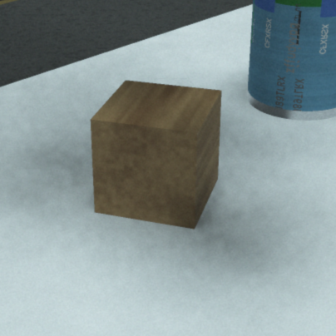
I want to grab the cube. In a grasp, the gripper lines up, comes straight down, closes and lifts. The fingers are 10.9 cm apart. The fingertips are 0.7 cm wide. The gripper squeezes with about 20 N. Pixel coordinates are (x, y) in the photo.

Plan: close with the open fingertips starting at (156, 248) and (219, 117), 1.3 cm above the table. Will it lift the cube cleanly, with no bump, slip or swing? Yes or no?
Yes
